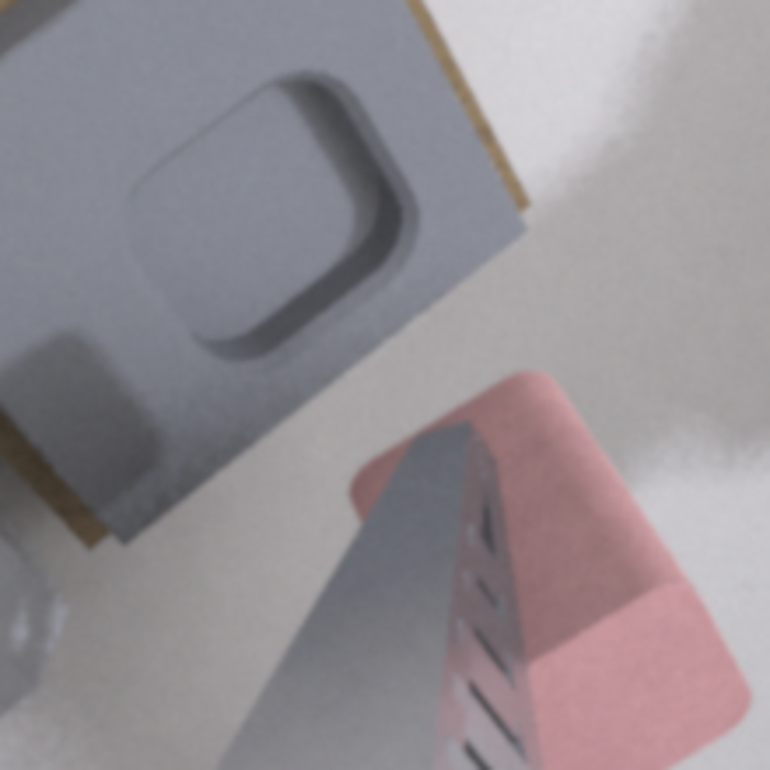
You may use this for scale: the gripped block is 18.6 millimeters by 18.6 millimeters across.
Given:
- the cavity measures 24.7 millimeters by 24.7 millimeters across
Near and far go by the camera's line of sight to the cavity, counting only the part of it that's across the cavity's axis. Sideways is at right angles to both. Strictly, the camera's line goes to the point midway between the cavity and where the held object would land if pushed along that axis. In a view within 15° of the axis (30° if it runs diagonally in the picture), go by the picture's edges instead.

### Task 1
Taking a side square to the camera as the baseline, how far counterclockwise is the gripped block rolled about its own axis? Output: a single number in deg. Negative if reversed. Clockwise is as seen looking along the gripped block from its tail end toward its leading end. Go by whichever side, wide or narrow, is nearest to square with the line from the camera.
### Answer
2
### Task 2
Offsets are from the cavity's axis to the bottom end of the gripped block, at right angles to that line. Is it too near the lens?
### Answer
No
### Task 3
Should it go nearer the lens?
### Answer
Yes
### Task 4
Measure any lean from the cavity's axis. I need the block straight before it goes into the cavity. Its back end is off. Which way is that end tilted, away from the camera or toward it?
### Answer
Toward the camera.
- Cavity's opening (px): (274, 229)
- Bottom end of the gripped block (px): (484, 491)
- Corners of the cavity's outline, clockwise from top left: (106, 217), (319, 57), (427, 241), (234, 391)
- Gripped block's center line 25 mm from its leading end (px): (607, 705)
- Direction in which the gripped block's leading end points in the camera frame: [-0.35, -0.53, 0.77]
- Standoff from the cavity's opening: 39.8 mm
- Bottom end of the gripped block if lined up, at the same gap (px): (478, 427)
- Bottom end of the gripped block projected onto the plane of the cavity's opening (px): (283, 286)
